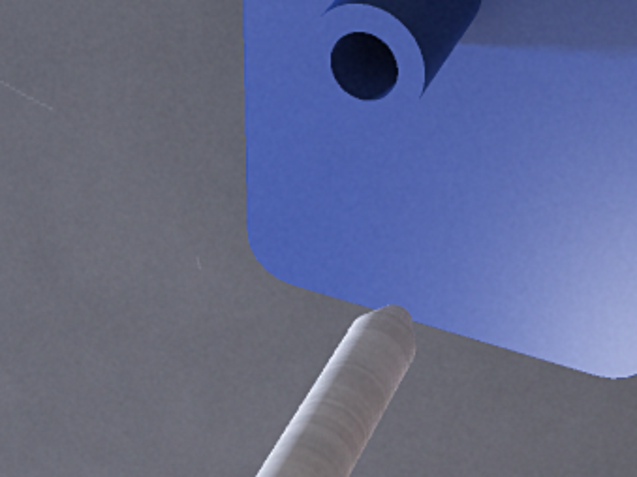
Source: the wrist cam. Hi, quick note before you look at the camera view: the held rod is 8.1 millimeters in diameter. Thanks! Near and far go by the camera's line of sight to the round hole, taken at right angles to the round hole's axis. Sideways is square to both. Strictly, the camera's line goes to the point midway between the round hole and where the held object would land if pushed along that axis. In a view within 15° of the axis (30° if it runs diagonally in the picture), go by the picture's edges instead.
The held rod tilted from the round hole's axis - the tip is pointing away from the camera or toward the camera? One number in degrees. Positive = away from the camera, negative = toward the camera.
4.5
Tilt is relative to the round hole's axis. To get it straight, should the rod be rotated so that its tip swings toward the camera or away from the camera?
Toward the camera
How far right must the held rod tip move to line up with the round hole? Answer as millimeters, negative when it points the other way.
-20
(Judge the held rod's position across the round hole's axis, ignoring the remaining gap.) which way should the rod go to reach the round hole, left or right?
left
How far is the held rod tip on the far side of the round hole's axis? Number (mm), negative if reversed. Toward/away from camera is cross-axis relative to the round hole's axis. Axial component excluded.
8
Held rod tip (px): (396,319)
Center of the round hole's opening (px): (363,67)
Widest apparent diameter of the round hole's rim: 74 px
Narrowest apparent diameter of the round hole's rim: 62 px
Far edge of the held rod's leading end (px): (388,329)
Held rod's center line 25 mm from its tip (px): (317,451)
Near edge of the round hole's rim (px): (379,38)
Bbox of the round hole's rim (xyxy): [330, 31, 398, 100]
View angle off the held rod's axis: 39.4°
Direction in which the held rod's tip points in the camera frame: [0.40, -0.65, 0.65]
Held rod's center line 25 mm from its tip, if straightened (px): (313,463)
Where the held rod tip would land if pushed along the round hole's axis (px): (465,197)
